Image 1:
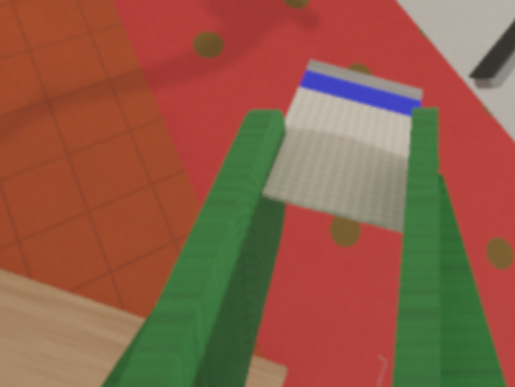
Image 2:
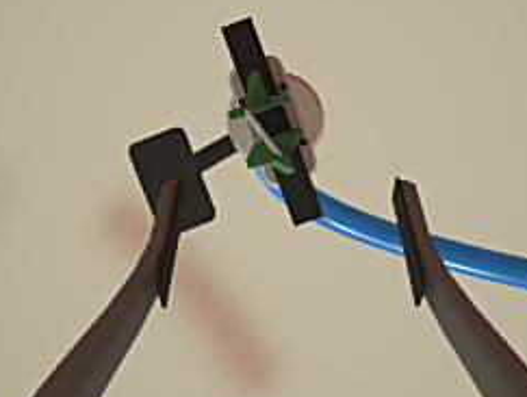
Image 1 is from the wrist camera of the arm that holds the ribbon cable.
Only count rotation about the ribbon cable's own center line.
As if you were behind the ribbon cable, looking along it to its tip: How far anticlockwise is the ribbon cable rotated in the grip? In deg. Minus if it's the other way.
-16
